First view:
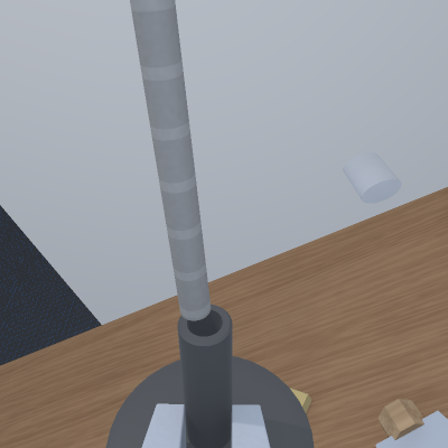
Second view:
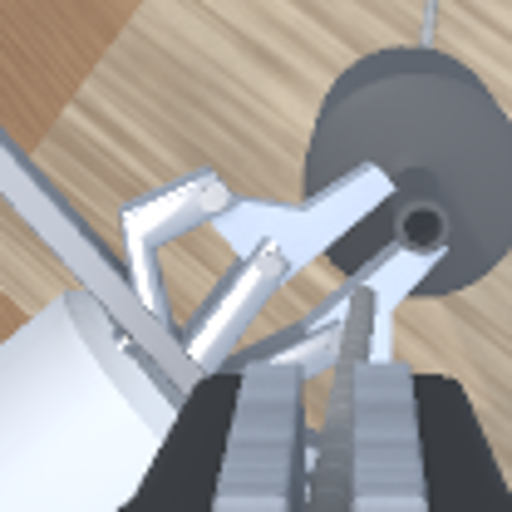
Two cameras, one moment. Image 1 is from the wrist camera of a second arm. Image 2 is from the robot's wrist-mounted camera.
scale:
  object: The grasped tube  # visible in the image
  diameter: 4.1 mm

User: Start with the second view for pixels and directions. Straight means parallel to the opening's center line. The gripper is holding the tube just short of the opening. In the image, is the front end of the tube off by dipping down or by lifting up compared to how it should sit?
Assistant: down
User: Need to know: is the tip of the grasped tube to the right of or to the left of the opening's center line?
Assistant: left
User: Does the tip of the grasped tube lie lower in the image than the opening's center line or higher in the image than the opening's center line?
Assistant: lower
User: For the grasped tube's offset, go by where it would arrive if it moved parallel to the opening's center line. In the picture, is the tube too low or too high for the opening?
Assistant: It's too low in the picture.
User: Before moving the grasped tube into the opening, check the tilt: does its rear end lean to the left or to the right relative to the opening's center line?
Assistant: left
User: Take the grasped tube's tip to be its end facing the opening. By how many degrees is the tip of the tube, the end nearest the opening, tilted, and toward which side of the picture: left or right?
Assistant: 2° to the right
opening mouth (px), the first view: (204, 322)
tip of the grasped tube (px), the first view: (195, 309)
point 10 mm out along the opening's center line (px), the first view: (202, 278)
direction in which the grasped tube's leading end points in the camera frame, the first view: [0.07, 0.86, 0.50]
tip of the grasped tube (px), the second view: (363, 298)
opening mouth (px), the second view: (423, 227)
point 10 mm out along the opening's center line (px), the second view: (425, 240)
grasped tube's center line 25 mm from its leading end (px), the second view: (357, 337)
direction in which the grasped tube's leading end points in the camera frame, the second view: [0.04, -0.19, 0.98]
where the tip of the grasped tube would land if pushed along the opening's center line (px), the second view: (364, 272)
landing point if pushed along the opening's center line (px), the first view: (200, 385)
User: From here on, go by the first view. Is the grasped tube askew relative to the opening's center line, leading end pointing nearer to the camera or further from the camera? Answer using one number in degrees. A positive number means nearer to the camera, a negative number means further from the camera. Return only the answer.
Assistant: +1
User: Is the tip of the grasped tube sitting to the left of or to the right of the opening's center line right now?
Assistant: left
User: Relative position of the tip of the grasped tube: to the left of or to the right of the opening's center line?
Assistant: left
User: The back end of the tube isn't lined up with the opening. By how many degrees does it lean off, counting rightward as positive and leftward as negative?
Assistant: -3°
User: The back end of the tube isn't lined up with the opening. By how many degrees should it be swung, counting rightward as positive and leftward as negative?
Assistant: +3°
